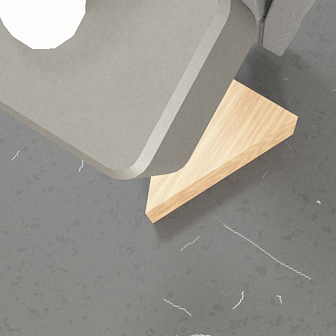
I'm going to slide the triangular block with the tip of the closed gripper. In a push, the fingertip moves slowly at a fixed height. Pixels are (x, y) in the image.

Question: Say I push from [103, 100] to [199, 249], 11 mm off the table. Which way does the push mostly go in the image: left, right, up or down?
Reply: down

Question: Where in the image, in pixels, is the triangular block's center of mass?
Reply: [206, 131]

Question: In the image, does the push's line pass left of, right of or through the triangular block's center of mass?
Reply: Left of it

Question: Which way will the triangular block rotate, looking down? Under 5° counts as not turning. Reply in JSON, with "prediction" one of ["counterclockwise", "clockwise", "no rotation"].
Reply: {"prediction": "counterclockwise"}
